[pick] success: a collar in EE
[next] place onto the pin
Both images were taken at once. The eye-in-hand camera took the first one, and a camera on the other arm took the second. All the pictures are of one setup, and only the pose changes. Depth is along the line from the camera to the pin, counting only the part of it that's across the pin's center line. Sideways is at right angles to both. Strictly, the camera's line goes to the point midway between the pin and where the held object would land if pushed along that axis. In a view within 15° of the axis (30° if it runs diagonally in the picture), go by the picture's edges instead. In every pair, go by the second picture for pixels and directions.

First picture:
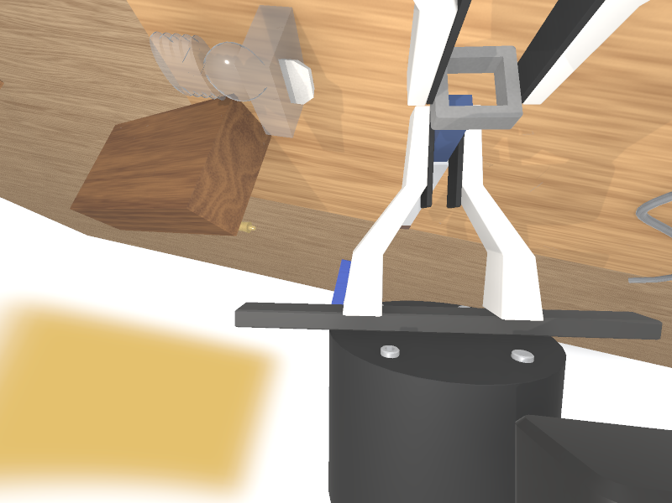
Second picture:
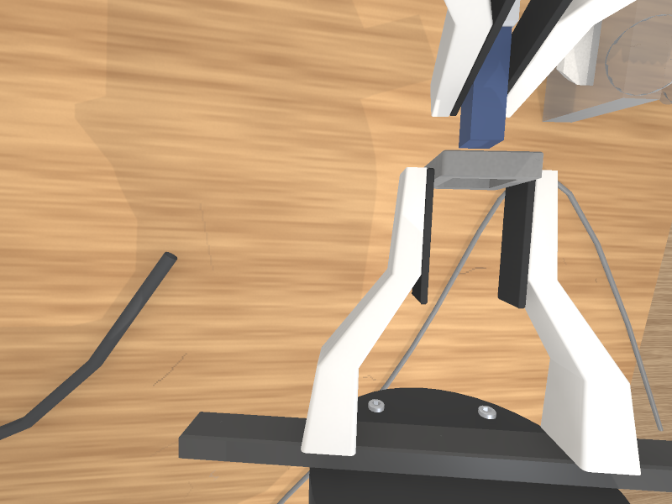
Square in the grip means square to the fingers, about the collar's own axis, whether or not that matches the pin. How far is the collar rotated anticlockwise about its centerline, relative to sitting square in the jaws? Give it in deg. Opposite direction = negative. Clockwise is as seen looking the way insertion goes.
0.0
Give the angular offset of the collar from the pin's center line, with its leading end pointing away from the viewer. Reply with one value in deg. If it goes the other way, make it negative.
0.0
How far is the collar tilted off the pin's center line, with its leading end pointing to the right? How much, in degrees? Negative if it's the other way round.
0.0
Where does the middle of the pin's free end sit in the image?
(480, 144)
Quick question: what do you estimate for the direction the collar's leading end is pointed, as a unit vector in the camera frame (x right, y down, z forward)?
[0.03, -1.00, -0.08]

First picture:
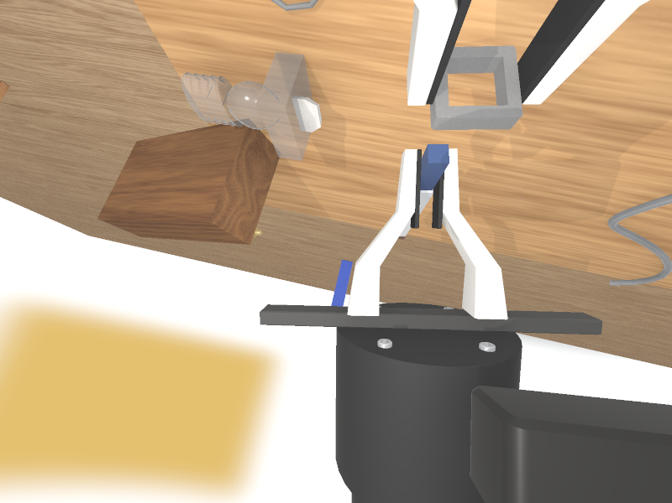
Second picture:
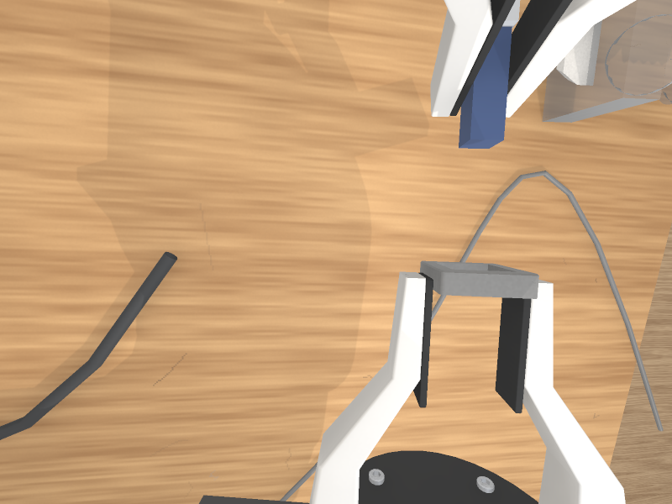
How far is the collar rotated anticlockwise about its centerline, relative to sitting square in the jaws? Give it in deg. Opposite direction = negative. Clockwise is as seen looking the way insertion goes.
0.0
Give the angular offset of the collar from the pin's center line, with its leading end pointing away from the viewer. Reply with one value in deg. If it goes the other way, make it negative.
0.0
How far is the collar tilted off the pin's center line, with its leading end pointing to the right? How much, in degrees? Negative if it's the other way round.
0.0
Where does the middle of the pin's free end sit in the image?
(480, 144)
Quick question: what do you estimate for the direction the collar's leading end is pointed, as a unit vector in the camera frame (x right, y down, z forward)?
[0.03, -1.00, -0.08]
